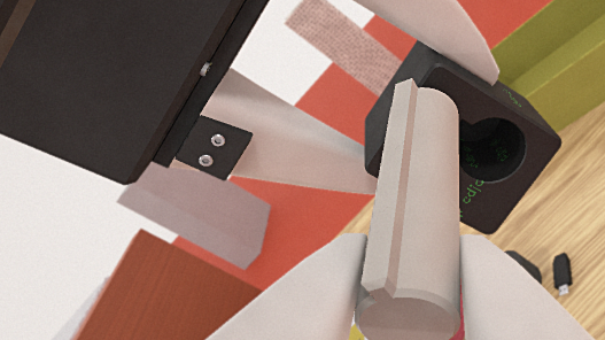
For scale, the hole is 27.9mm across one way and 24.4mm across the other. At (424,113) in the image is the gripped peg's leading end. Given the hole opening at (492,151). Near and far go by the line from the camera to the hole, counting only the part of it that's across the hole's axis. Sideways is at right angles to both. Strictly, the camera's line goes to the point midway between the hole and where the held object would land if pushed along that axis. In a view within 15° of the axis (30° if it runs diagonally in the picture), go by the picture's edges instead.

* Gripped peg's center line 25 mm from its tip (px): (419,166)
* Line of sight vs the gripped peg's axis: 37 deg
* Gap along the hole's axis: 5.4 mm
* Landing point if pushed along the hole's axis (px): (422,108)

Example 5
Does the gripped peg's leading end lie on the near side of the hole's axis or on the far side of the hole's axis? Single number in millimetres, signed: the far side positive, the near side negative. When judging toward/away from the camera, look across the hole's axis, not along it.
-25.2

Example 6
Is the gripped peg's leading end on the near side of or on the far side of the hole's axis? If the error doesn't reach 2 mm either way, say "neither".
Near side

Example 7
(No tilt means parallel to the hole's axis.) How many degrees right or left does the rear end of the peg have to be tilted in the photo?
14° right.

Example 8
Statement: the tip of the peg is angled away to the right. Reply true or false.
true

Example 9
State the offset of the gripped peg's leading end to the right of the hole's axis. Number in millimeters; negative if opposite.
-15.8

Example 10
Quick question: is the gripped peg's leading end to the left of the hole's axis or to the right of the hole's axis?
Left

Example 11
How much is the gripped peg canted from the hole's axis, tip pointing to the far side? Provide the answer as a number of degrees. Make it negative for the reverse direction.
-11

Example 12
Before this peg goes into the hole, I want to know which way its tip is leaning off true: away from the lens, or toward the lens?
Toward the lens

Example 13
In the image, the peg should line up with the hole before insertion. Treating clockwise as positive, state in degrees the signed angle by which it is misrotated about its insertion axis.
+31°

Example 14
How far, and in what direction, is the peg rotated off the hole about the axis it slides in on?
31 degrees clockwise
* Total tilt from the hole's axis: 18 deg
